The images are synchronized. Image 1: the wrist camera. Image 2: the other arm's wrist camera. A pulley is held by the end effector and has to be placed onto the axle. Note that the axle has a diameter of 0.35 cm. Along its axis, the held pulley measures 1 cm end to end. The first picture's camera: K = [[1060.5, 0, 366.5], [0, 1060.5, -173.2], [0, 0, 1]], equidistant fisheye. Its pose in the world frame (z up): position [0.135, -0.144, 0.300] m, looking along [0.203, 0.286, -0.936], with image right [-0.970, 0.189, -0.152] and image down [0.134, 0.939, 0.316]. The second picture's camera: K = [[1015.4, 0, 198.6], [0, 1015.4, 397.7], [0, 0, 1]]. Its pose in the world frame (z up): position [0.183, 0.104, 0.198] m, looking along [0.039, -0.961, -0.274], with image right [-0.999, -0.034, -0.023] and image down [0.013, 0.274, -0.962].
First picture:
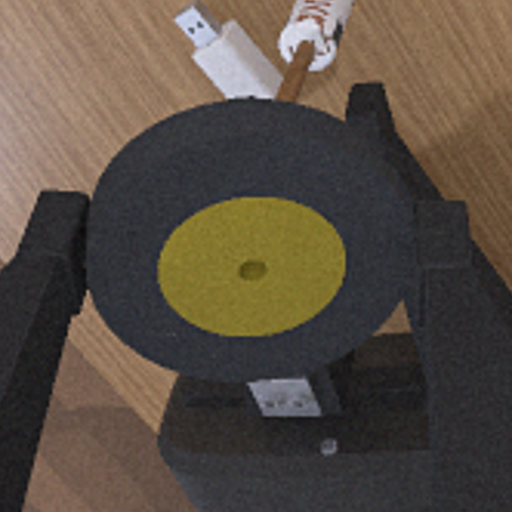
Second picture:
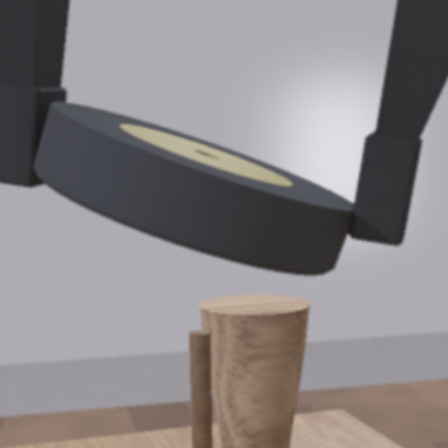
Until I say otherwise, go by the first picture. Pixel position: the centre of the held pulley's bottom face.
x=245, y=227
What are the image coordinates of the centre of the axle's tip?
x=274, y=127
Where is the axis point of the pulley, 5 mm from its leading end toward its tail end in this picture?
x=249, y=248
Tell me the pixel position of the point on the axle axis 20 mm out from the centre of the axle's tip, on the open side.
x=243, y=203
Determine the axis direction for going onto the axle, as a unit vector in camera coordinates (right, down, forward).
[0.15, -0.32, 0.94]
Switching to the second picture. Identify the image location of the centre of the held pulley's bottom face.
x=185, y=219
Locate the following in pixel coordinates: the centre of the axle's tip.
x=199, y=332
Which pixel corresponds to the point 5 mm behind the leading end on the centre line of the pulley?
x=196, y=187
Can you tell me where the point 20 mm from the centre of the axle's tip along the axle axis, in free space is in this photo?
x=196, y=205
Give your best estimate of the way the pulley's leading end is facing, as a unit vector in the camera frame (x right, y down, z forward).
[-0.31, 0.90, 0.31]
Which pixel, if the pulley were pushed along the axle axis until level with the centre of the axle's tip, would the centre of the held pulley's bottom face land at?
x=188, y=340
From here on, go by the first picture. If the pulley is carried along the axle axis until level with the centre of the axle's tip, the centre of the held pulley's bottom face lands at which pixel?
x=273, y=156
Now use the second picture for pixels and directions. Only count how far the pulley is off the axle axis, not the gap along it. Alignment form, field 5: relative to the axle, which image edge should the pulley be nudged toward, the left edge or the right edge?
Right edge
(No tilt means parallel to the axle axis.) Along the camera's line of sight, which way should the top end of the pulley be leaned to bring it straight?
Away from the camera
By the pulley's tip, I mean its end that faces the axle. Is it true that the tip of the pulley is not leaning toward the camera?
Yes
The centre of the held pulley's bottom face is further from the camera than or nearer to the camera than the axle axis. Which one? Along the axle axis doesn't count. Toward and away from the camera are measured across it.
nearer
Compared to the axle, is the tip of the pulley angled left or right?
Left.
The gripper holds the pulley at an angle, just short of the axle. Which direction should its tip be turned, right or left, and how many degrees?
Right, 19.6 degrees
